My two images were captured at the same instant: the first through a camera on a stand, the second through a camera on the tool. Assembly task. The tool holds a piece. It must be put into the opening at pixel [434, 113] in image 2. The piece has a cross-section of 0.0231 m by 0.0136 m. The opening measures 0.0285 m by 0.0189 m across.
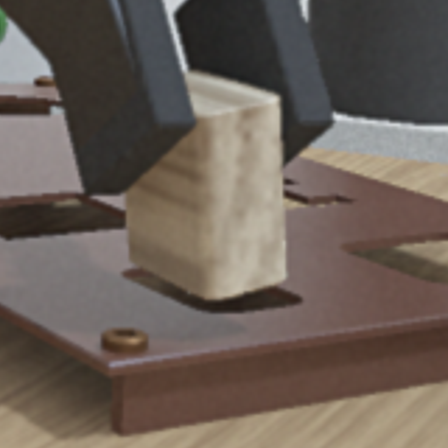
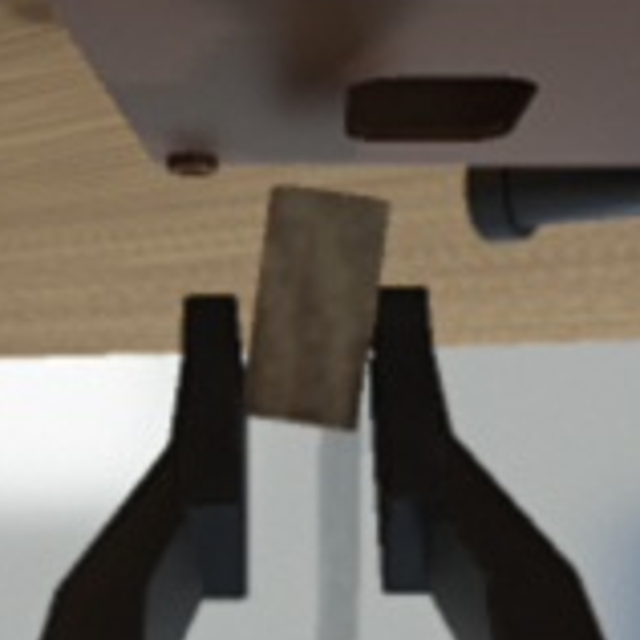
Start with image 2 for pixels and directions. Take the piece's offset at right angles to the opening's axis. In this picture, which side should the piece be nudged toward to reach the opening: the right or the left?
It should be nudged toward the right.
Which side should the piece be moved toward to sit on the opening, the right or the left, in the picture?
right
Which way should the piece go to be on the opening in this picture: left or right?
right
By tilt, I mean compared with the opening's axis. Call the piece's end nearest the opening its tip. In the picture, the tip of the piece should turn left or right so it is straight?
left
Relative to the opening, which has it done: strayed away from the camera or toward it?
away
